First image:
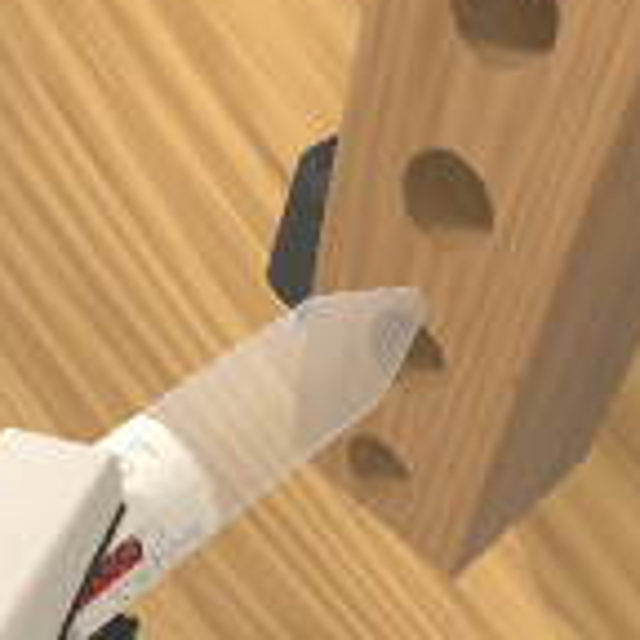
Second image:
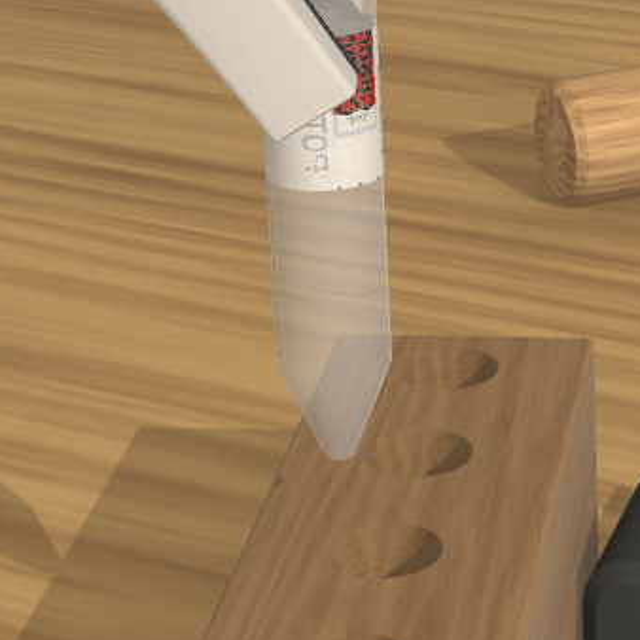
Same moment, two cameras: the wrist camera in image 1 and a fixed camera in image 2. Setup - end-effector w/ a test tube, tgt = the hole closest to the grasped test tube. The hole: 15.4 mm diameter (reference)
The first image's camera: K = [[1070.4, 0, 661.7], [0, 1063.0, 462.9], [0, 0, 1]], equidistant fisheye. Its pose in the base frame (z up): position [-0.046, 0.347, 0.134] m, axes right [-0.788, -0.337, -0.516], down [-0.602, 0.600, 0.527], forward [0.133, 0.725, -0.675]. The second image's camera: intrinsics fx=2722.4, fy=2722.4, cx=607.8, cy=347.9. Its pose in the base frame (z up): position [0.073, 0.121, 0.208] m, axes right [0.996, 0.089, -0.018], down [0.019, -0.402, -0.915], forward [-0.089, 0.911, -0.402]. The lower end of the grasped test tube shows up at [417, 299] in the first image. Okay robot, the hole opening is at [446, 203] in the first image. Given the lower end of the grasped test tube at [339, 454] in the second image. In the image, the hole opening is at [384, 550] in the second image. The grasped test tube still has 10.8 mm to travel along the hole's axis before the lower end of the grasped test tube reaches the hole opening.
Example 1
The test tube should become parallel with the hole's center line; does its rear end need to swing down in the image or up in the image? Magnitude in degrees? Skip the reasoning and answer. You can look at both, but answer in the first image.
up, 2°

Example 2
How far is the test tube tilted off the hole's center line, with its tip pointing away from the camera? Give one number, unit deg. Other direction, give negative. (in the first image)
-2

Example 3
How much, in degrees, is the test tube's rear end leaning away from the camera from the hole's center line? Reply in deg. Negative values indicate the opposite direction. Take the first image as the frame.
2

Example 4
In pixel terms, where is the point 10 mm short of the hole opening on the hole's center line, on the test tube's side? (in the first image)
[393, 233]

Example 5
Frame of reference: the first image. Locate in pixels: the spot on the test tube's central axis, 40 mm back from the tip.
[164, 482]

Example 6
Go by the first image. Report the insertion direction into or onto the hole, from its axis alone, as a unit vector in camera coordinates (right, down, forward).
[0.52, -0.53, 0.68]

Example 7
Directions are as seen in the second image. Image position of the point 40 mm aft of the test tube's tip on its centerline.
[324, 162]

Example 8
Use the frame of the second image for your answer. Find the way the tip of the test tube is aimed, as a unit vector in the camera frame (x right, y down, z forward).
[0.01, 0.93, 0.36]

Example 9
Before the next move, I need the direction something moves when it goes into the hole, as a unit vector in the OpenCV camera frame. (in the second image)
[0.02, 0.92, 0.40]

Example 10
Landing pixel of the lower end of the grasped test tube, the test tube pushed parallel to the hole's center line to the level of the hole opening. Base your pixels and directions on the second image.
[344, 528]

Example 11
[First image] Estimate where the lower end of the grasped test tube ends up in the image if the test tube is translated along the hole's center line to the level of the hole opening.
[473, 263]
